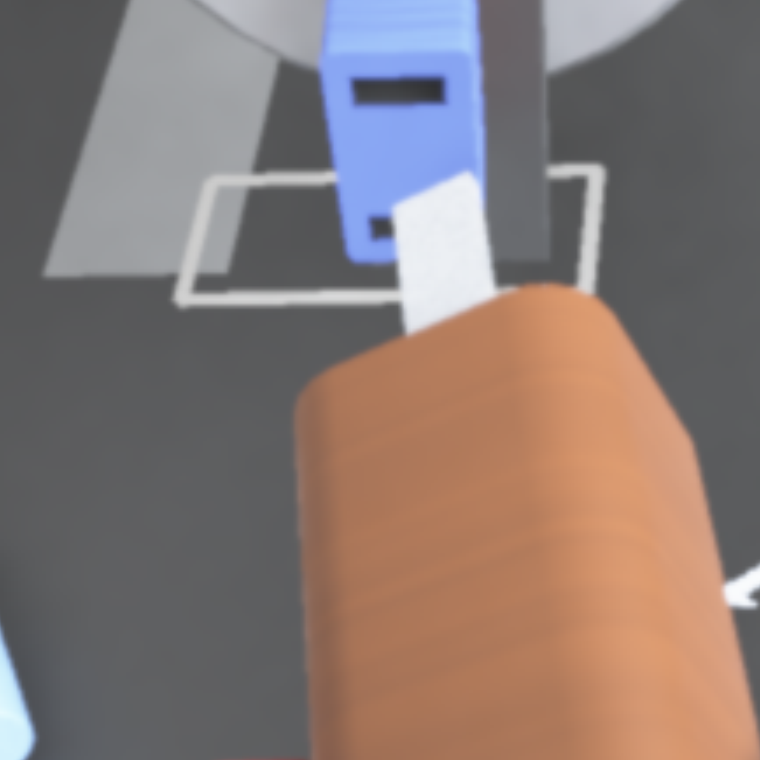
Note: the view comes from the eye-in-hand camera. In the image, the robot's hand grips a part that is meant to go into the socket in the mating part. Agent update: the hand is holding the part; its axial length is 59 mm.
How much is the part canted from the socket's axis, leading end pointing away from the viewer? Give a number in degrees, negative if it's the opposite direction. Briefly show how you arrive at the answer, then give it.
Leading end at (474, 249)
30 mm back along its center line: (519, 565)
If it were straight, that would be at (474, 546)
The difference has a component of 19.8 px away from the viewer
At about 10.04 px/mm, that's 19.8 / 10.04 = 2.0 mm
Its back end leans asin(2.0 / 30) = 4° that way, so its leading end points toward the viewer
Answer: -4
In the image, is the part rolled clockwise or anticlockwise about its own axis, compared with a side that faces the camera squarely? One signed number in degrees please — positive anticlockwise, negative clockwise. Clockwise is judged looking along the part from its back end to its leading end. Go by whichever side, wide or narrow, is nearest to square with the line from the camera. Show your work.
Across its leading end, its midline runs from (438, 266) to (511, 233)
Square to the camera, that would run from (433, 255) to (515, 244)
So it's rolled about 21° anticlockwise
Answer: 21
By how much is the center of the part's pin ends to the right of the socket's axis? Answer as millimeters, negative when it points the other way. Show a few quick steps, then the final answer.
Leading end at (474, 249), socket at (406, 161)
Gap along the axis ≈ 11.6 mm
Pushed straight in, it lands at (475, 157)
Its miss has a component of 68.8 px to the right
Scale that way ≈ 12.44 px/mm
Offset = 68.8 / 12.44 = 5.5 mm
Answer: 5.5
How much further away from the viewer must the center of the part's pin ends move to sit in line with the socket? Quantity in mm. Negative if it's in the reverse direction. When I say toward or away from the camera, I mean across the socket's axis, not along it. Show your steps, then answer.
Leading end at (474, 249), socket at (406, 161)
Gap along the axis ≈ 11.6 mm
Pushed straight in, it lands at (475, 157)
Its miss has a component of 8.0 px toward the viewer
Scale that way ≈ 10.67 px/mm
Offset = 8.0 / 10.67 = 0.7 mm
Answer: 0.7
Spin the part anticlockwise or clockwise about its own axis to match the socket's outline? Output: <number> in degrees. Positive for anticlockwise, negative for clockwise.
-24
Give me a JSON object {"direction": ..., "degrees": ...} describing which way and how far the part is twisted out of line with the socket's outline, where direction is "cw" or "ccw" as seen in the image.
{"direction": "ccw", "degrees": 24}
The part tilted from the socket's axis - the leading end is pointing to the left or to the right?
left
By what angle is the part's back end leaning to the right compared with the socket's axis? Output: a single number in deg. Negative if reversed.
6
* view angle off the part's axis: 43°
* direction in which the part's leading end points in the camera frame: [-0.13, -0.84, 0.52]
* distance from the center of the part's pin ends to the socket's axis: 5.6 mm
